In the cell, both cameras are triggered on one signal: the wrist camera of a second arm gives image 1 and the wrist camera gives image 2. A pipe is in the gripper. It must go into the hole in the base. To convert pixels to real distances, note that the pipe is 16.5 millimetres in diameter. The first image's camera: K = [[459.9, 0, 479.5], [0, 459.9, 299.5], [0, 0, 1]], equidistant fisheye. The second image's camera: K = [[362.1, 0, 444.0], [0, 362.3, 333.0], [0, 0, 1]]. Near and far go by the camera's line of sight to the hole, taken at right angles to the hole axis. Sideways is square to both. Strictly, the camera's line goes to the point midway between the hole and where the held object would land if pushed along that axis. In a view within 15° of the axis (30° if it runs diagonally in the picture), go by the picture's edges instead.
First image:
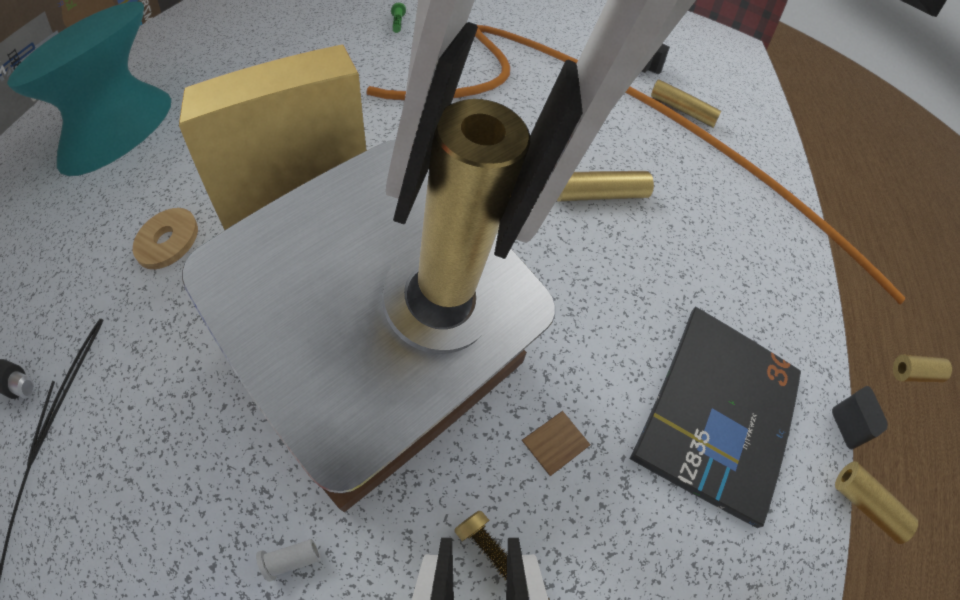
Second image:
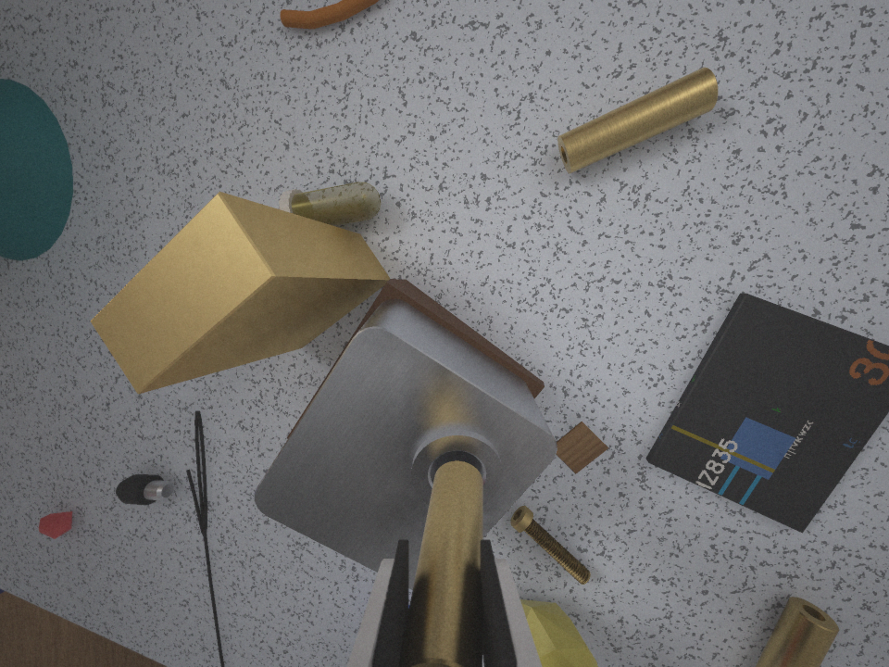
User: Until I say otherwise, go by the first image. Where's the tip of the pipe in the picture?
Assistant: (447, 279)
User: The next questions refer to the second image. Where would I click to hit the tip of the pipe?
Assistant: (458, 481)
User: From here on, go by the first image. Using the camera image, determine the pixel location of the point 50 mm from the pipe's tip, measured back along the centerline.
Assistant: (476, 157)
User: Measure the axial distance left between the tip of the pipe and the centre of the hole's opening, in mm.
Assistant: 6.1 mm
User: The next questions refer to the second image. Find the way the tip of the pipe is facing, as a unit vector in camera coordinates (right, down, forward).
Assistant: [0.10, -0.29, 0.95]
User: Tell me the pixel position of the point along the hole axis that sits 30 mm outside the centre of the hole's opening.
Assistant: (460, 547)
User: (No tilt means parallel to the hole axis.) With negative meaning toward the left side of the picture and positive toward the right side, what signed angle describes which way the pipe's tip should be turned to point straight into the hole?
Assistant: -6°
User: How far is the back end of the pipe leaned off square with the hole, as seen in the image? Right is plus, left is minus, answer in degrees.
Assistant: -6°
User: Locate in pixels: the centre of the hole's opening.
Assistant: (457, 475)
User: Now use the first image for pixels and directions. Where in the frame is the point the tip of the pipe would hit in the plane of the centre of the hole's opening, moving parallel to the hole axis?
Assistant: (443, 287)
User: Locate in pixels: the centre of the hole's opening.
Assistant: (440, 294)
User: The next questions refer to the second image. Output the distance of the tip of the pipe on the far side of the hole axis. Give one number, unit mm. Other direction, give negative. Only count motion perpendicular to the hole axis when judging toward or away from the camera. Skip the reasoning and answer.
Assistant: -2.3
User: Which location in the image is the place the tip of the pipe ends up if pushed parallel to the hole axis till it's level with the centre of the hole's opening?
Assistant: (457, 470)
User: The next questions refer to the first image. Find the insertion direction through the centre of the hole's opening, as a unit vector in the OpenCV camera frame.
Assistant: [-0.26, 0.37, 0.89]
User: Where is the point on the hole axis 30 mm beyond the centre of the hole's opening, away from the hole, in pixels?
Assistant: (465, 244)
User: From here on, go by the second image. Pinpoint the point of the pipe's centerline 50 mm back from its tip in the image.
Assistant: (442, 647)
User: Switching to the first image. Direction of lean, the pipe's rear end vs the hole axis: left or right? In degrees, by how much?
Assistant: Left, 6 degrees
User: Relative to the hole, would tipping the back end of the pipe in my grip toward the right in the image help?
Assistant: Yes
